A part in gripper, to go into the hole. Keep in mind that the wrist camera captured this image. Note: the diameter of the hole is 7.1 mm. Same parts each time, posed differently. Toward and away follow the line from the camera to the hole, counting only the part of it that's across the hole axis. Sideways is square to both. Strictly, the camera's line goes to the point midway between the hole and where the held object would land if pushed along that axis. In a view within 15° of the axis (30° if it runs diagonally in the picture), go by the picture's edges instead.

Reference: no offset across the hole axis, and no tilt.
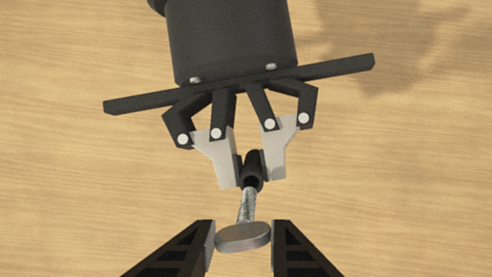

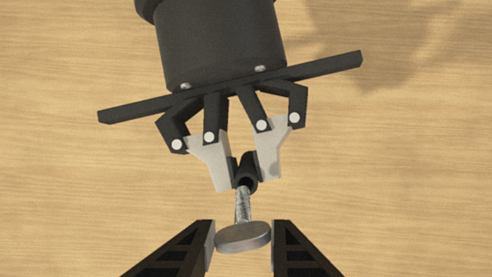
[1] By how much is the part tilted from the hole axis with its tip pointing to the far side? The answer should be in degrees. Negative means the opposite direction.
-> 0.0
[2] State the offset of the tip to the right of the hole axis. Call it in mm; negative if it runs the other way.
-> -1
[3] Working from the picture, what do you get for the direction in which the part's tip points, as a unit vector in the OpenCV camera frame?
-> [-0.07, -0.19, 0.98]

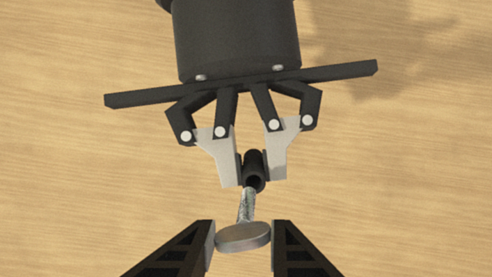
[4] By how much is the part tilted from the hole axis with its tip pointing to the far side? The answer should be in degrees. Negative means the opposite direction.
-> 0.2
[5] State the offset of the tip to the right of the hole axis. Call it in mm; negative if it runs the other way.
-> -2
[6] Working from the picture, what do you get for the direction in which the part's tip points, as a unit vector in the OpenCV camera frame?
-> [-0.01, -0.18, 0.98]

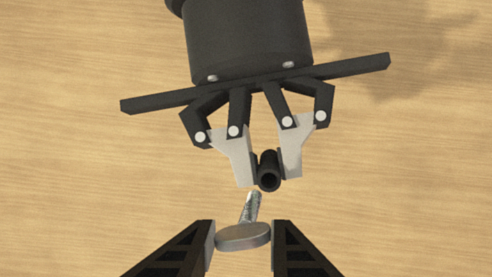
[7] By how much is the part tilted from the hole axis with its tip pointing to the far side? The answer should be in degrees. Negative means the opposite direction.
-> 0.0
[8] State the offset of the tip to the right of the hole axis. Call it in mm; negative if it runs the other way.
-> -5
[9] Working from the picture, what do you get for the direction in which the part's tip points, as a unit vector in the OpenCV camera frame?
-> [0.06, -0.14, 0.99]

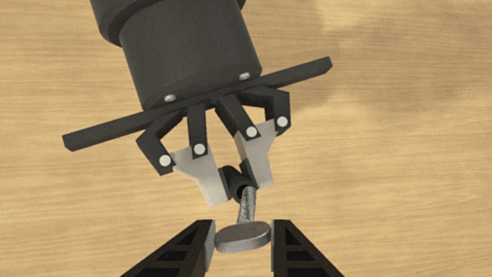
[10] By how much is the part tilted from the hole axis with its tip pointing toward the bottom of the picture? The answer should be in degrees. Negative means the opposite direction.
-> -6.6
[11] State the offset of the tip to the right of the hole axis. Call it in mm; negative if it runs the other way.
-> 0
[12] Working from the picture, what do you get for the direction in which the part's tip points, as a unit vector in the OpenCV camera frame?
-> [0.00, -0.18, 0.98]

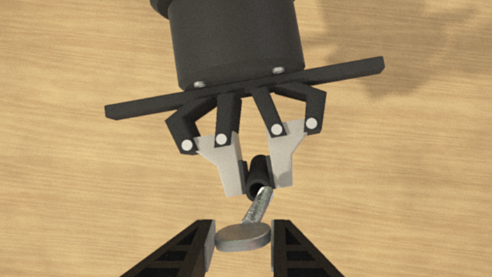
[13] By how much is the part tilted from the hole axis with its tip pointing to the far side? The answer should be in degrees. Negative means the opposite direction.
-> -1.4
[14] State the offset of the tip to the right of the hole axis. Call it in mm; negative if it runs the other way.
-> 4
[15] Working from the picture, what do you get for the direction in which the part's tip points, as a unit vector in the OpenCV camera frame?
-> [0.18, -0.19, 0.97]

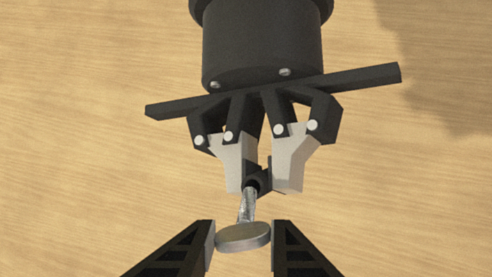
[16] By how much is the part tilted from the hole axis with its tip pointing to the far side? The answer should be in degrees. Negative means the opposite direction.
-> 13.2
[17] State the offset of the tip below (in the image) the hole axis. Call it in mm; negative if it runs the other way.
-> 2
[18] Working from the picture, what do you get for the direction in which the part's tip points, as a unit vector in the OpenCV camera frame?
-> [0.00, -0.18, 0.98]

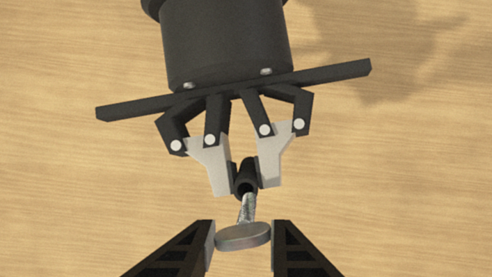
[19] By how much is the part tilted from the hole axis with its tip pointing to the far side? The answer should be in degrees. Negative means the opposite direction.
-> 2.2
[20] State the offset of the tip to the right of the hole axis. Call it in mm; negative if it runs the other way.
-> 2
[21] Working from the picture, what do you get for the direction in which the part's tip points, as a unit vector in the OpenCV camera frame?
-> [0.00, -0.11, 0.99]
